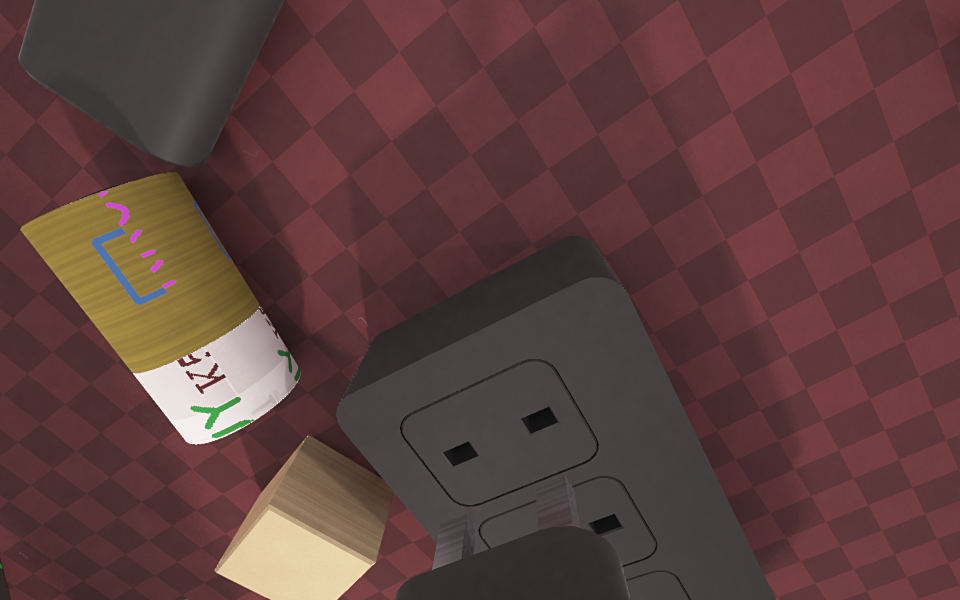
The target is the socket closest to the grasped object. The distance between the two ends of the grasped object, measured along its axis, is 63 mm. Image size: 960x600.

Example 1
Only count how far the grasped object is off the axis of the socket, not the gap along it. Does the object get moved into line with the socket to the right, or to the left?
left
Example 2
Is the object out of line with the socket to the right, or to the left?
right
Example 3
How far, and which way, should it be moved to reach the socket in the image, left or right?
1.2 mm left
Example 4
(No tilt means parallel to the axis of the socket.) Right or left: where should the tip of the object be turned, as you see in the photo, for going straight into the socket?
left
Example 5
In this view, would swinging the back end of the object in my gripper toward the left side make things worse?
Yes
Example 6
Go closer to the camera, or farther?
Farther.
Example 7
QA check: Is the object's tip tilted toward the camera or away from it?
The tip is tilted 3° away from the camera.
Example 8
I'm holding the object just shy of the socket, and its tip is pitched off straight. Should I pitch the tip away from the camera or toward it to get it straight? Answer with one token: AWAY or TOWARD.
TOWARD
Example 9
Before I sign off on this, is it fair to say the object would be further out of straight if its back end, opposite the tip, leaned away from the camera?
No
